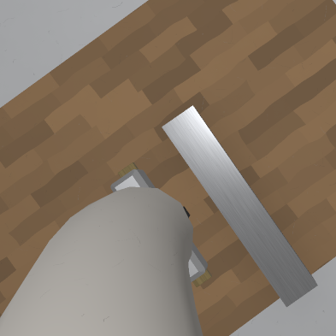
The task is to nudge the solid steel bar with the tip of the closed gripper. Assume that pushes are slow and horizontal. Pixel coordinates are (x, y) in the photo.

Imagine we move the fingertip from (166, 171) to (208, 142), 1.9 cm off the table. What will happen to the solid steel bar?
It slides, and turns clockwise by about 15° (seen from above).
